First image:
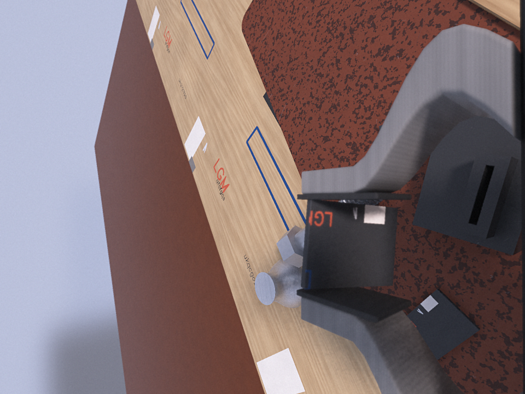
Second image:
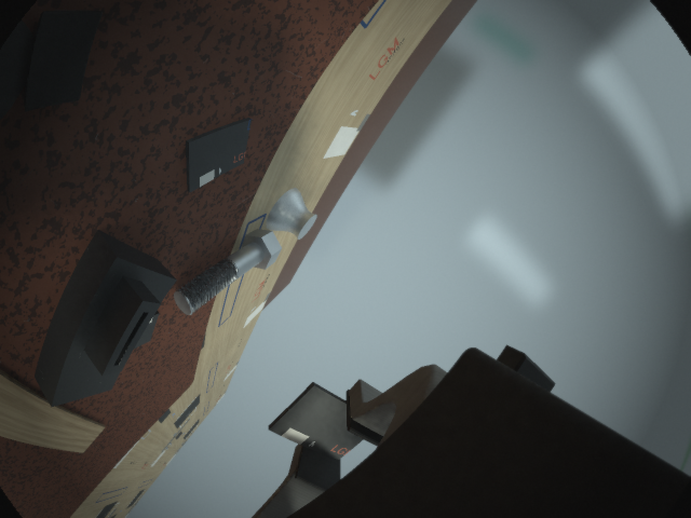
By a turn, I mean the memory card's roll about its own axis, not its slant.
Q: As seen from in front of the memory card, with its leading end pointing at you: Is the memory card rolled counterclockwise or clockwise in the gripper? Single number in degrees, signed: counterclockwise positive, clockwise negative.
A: 1
